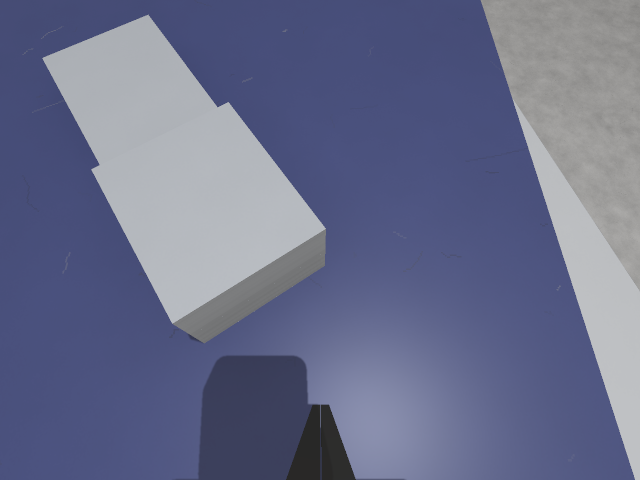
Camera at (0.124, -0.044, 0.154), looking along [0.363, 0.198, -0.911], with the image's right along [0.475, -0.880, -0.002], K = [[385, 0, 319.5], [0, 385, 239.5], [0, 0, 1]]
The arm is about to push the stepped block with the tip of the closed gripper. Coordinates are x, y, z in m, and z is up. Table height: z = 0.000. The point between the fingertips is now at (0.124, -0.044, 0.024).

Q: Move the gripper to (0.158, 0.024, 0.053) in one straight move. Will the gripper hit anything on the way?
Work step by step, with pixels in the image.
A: Path of the gripper's tip: (320, 415) to (179, 192)
Height above the table: 0.024 m to 0.053 m
Nothing is in the way.
Answer: No.
